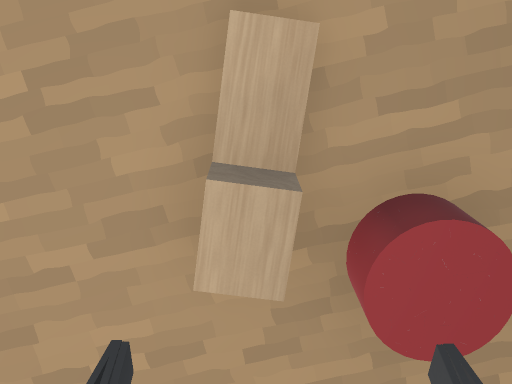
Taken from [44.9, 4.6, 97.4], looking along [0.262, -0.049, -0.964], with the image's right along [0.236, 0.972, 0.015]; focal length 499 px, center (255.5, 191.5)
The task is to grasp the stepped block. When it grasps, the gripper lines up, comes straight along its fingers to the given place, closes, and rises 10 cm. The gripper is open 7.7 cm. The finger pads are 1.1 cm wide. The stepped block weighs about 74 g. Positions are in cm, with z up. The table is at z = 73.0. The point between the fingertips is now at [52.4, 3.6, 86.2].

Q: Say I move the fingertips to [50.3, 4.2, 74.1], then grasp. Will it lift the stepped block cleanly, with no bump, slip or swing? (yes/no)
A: yes
